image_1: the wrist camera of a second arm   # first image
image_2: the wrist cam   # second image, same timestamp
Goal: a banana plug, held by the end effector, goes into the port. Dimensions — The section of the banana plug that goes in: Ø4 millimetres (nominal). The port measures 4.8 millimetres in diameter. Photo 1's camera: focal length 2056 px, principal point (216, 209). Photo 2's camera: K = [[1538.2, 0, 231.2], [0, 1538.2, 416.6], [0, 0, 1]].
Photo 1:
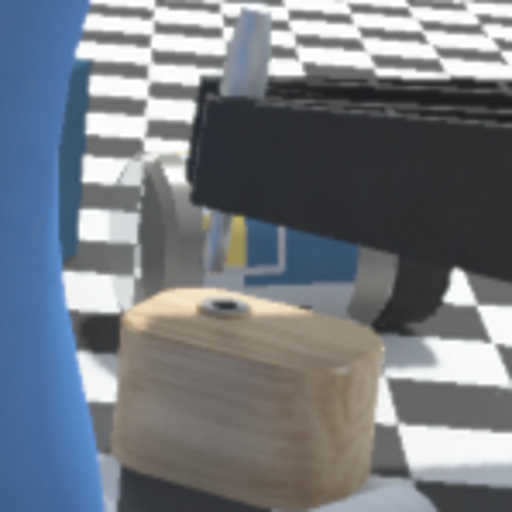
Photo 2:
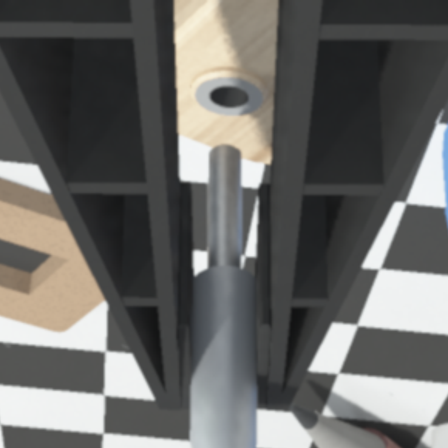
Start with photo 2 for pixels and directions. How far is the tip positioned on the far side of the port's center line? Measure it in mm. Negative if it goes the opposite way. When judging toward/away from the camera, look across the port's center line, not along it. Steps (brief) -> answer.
Photo 2: tip at (225, 150), port at (229, 96)
Photo 1: tip at (212, 270), port at (224, 304)
Let g be the gap along the axis, d the offset away from photo 2's camera, and s the offset to the right in photo 2
s ≈ 0.0 mm
In photo 2 it looks 6.3 mm out along the axis: 0.84 g + 0.55 d = 6.3
In photo 1 it looks -2.6 mm across the axis (right is positive): -1.0 d + 0.09 s = -2.6
Solving: g = 5.8 mm, d = 2.6 mm
=> 2.6

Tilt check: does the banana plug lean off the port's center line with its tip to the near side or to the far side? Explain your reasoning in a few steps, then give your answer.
If it were straight, the banana plug would be seen about 59° from end-on
It's seen about 55° from end-on
Its rear end leans 59 - 55 = 4° to the near side, so its tip points to the far side
=> Far side

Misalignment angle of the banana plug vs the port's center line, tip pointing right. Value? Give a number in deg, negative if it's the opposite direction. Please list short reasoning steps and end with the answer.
Tip at (225, 150)
30 mm back along its center line: (224, 376)
If it were straight, that would be at (207, 382)
The difference has a component of 16.1 px right
At about 8.99 px/mm, that's 16.1 / 8.99 = 1.8 mm
Its rear end leans asin(1.8 / 30) = 3° that way, so its tip points left
=> -3
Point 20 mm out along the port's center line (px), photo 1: (235, 189)
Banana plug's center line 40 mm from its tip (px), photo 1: (251, 38)
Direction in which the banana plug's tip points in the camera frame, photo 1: [-0.16, 0.93, 0.32]
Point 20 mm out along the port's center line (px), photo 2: (217, 246)
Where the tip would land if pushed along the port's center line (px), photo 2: (228, 109)
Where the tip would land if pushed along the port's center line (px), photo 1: (208, 303)

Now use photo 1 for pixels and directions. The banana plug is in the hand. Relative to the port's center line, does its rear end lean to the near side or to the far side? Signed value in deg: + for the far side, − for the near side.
-3

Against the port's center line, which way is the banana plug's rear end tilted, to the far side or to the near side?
Near side

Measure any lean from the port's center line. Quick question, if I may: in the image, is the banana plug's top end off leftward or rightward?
It is off 4° rightward.
